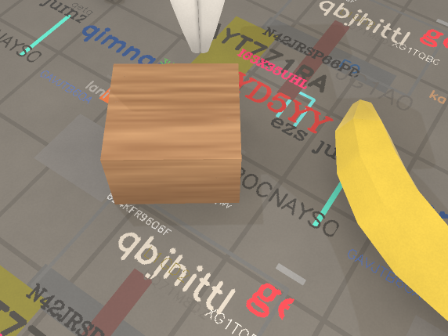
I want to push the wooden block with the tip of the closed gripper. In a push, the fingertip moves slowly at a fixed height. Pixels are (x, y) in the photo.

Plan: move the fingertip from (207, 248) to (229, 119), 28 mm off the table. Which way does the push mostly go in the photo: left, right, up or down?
up

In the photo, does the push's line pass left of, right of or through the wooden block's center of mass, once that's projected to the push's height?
Right of it

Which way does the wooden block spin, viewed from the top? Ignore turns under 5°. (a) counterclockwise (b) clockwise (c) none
a
